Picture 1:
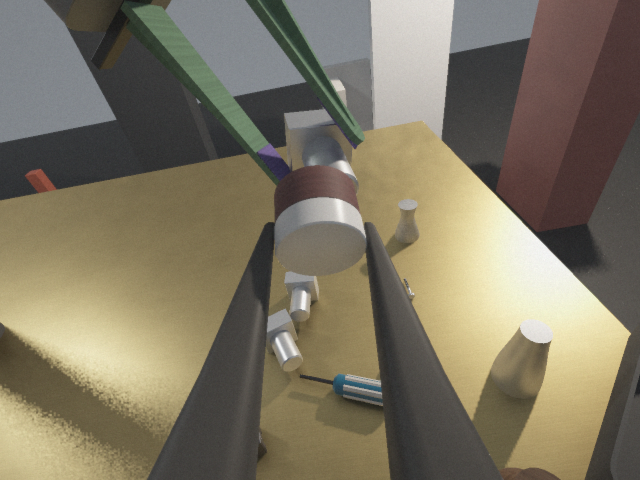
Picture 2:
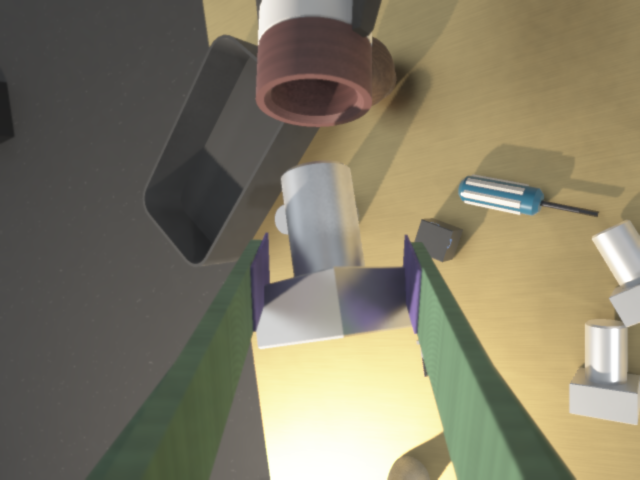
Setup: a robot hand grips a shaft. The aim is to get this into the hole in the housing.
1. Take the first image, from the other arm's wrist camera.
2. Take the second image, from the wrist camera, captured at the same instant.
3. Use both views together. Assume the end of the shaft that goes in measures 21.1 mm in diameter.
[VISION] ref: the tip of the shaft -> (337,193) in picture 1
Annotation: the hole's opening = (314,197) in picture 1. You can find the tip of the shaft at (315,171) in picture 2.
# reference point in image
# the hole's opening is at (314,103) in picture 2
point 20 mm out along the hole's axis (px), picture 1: (310,164)
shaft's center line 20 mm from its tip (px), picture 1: (327,168)
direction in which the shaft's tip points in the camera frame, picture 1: [0.19, 0.71, -0.68]
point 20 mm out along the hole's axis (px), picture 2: (312,173)
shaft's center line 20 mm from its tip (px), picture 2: (324,235)
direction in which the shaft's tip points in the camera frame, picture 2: [-0.14, -0.98, 0.17]
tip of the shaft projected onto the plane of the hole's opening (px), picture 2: (316,128)
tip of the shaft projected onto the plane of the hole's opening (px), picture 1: (341,216)
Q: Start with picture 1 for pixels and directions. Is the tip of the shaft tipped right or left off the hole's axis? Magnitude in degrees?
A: 7° right
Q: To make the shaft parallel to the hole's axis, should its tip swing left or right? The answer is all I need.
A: left
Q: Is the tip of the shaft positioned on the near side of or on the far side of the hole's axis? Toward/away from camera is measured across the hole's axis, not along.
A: far side
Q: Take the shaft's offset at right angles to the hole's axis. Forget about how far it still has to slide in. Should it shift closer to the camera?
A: Yes
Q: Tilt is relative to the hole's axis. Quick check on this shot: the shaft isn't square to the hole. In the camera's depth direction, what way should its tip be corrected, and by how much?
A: Away from the camera, 5°
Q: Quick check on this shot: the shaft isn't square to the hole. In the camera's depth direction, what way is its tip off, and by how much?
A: Toward the camera, 5°
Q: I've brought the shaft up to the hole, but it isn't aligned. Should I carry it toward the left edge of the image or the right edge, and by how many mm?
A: The left edge, 9.5 mm
